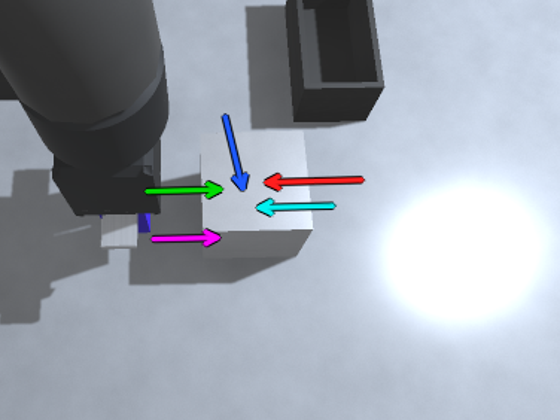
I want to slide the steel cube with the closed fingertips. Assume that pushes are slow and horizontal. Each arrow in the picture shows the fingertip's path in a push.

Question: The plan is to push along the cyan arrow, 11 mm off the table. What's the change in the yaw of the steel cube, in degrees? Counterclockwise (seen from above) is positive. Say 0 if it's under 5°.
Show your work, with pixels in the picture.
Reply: The push goes from (332, 205) to (259, 207).
In the picture, it goes mostly left.
The center of mass is at (250, 197). Projected to the push's height, it's at (248, 208).
The push's line passes through the center of mass.
Pushing left, through the center of mass, slides it with almost no turn.
Answer: 0
